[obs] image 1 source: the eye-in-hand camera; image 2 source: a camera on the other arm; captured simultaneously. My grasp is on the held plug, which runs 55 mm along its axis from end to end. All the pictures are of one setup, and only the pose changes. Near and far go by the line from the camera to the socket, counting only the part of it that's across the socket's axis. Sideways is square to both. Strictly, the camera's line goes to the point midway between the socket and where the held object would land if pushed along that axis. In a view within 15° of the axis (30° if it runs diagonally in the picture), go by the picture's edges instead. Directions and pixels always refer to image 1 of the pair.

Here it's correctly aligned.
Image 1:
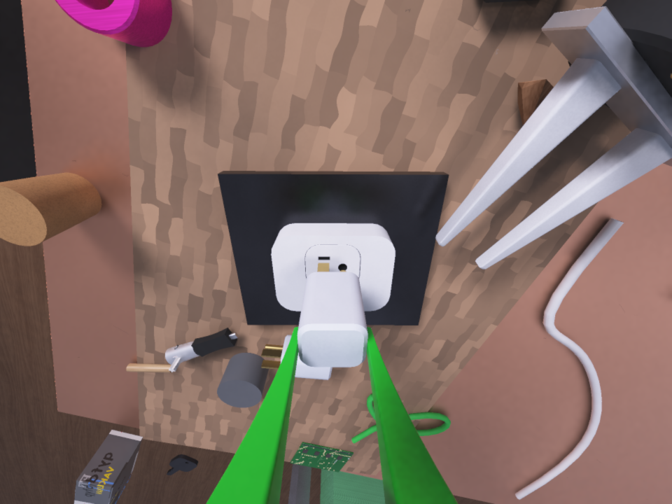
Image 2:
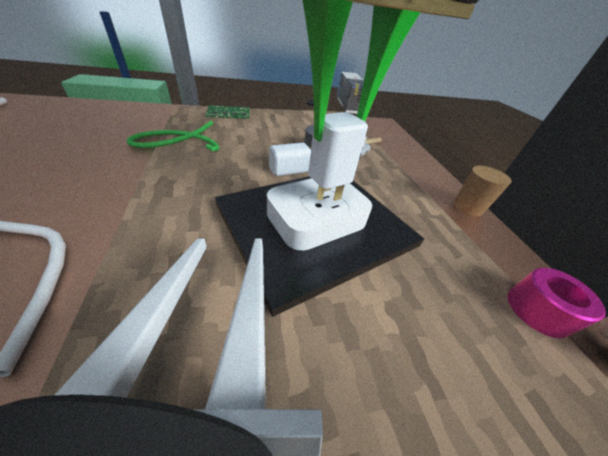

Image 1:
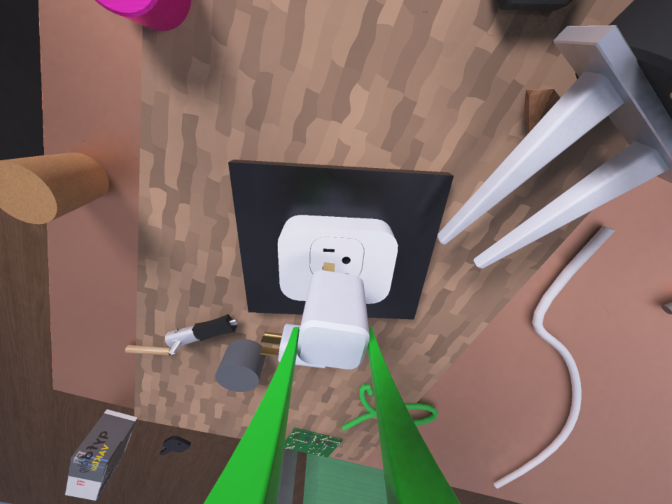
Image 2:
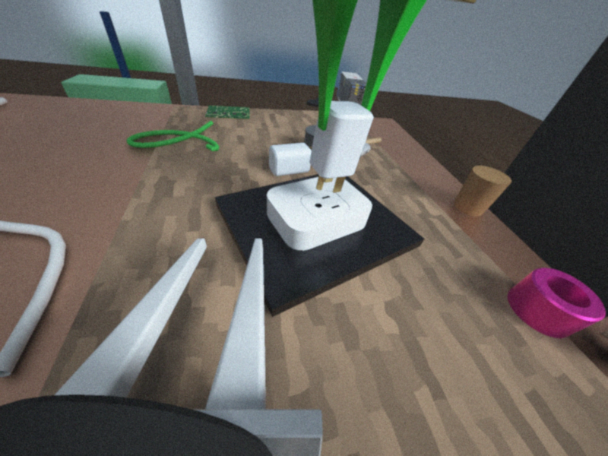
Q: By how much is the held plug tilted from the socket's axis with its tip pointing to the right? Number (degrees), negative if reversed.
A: 2

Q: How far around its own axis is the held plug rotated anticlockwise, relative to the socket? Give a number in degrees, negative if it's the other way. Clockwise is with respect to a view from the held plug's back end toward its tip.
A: -6

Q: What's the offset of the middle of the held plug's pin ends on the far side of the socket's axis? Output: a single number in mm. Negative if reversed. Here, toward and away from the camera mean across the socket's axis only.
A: 2.2

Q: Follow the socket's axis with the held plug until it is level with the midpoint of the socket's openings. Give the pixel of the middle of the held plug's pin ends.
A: (336, 262)

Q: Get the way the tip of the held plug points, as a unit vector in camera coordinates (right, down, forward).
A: [0.04, -0.44, 0.90]

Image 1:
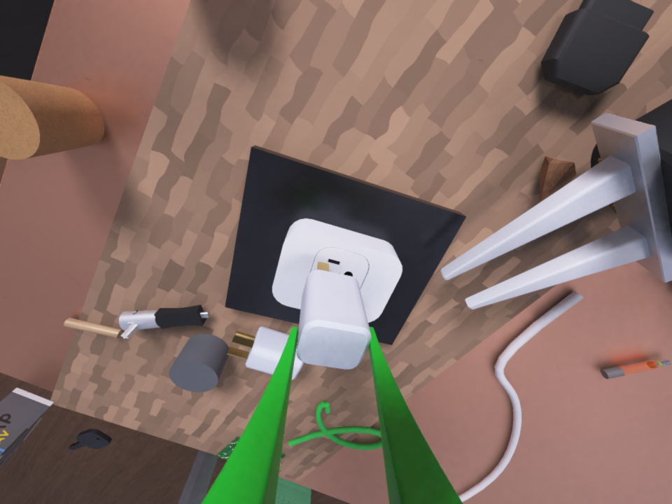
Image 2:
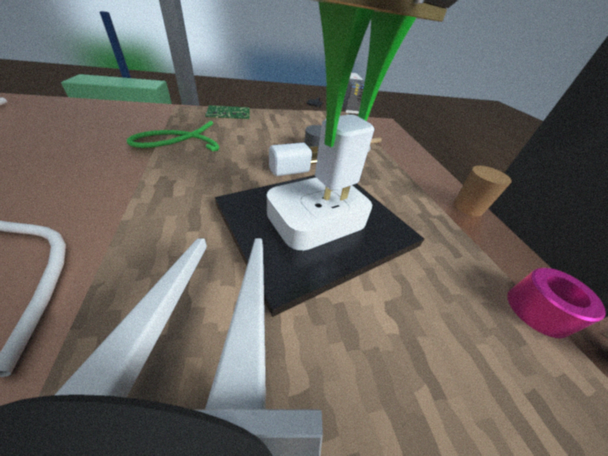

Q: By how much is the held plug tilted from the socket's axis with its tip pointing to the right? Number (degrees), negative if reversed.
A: -2

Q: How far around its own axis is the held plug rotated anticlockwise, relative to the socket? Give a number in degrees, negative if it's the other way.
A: 2

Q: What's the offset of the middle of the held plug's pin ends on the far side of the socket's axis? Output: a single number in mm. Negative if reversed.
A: -2.0

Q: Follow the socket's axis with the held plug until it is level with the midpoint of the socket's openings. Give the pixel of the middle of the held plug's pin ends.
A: (328, 270)

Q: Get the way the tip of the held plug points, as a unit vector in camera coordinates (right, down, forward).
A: [-0.05, -0.44, 0.89]

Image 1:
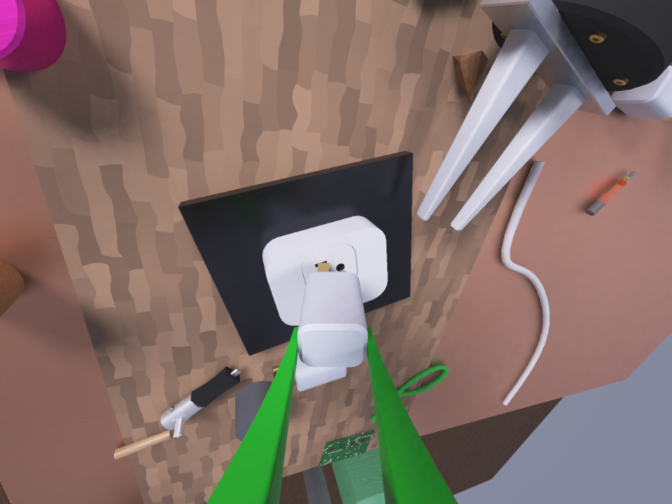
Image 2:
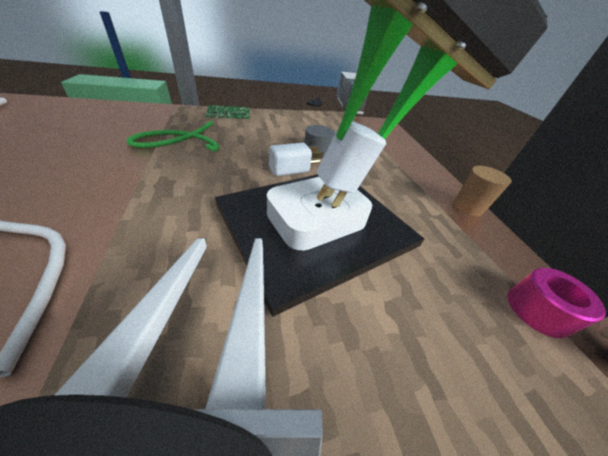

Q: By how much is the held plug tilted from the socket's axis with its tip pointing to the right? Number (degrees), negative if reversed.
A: 17

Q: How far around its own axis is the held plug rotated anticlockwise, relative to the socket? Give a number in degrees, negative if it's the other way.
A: -9

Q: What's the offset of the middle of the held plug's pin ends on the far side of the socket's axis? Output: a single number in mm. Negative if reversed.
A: 0.1

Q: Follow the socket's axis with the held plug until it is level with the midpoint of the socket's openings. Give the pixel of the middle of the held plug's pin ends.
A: (331, 270)

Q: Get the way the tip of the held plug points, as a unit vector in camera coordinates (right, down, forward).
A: [0.00, -0.46, 0.89]
